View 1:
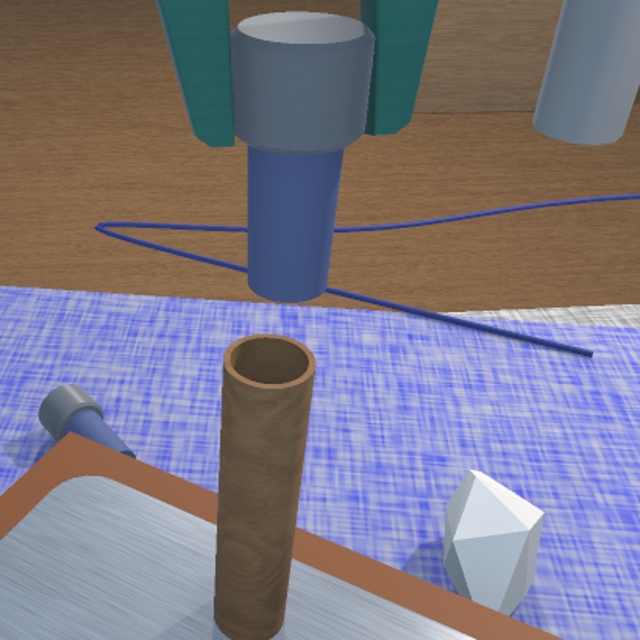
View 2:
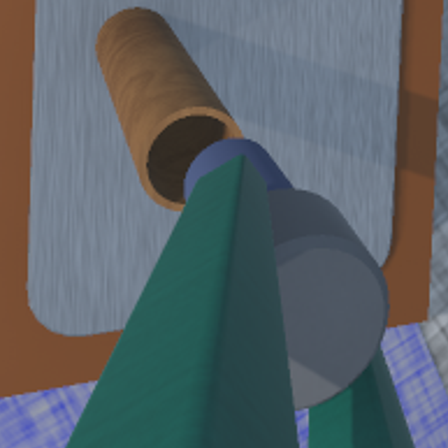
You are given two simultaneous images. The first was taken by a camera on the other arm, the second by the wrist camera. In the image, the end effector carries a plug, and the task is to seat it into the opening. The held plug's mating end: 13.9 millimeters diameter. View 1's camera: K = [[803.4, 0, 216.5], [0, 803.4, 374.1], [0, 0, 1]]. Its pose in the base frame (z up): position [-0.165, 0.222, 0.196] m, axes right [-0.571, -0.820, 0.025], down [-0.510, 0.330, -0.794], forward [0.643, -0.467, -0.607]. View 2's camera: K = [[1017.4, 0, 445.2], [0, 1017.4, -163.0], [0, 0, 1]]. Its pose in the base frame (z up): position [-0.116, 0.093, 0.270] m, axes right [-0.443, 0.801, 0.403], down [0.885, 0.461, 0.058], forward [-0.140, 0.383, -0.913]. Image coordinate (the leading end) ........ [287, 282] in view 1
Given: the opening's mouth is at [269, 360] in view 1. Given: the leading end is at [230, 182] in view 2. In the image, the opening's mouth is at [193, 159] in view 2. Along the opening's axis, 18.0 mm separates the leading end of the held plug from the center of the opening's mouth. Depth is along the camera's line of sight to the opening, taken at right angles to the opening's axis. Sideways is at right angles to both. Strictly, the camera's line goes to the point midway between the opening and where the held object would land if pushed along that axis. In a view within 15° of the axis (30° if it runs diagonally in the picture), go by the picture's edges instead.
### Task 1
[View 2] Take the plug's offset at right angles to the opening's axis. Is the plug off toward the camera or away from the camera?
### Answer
toward the camera
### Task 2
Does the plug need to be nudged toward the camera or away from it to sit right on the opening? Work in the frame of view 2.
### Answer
Away from it
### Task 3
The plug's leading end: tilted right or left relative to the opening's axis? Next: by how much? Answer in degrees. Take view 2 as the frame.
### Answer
right, 1 degree
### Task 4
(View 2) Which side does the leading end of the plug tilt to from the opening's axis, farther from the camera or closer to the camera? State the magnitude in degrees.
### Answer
closer, 1 degree
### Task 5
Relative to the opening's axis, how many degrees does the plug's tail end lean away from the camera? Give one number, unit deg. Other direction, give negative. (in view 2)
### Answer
1
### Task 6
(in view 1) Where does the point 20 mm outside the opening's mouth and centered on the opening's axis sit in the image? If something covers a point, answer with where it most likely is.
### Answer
[277, 261]
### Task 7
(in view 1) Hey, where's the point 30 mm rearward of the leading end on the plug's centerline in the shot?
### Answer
[298, 95]
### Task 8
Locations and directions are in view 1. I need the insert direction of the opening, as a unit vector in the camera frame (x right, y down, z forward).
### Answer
[-0.03, 0.79, 0.61]
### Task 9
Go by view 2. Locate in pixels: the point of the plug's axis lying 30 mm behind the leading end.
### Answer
[285, 286]
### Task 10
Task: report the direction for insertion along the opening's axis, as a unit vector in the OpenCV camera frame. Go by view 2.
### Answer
[-0.40, -0.06, 0.91]
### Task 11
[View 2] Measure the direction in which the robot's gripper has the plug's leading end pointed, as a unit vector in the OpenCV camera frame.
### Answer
[-0.40, -0.09, 0.91]
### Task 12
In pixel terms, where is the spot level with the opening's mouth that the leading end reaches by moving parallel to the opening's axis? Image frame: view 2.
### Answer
[206, 140]
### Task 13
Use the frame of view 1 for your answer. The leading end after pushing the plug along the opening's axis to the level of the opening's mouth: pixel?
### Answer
[279, 370]
